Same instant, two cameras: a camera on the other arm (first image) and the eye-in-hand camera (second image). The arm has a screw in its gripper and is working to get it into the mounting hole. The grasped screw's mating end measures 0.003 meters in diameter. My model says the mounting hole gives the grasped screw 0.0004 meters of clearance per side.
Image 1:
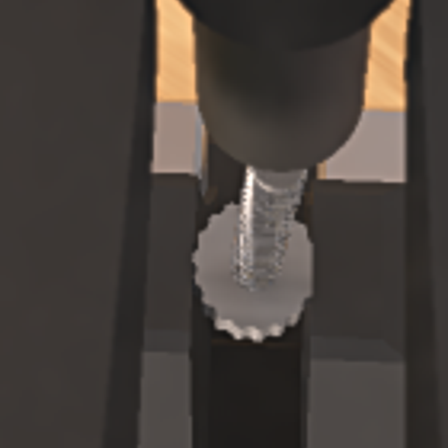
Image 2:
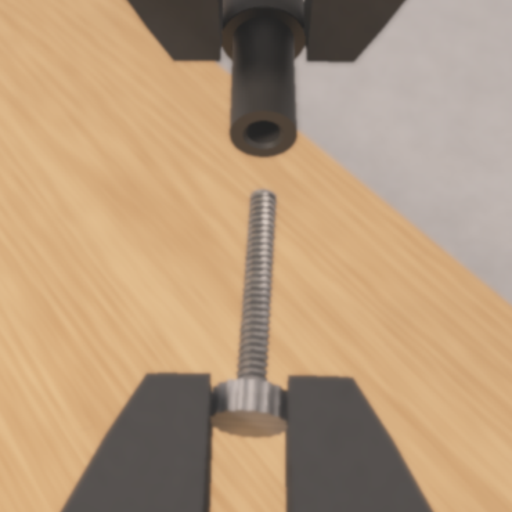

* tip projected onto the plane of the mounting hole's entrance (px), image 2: [263, 134]

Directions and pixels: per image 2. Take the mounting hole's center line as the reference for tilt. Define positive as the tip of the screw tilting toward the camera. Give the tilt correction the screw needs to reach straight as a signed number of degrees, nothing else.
-6

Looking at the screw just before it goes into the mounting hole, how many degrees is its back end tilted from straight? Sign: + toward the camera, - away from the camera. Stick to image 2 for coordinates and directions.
-6°
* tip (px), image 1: [278, 161]
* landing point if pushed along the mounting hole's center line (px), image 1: [280, 87]

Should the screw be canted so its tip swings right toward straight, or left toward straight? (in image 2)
Left

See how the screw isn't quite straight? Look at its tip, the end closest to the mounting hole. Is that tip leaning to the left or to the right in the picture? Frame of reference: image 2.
Right
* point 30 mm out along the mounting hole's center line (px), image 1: [275, 302]
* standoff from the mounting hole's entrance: 8.9 mm
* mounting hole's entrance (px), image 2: [263, 134]
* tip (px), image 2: [263, 195]
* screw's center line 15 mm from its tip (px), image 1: [261, 235]
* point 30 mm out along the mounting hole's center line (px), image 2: [264, 378]
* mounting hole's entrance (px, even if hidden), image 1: [280, 88]
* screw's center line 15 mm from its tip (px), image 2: [255, 326]

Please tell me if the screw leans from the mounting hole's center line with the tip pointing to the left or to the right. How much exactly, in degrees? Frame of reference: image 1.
3° right
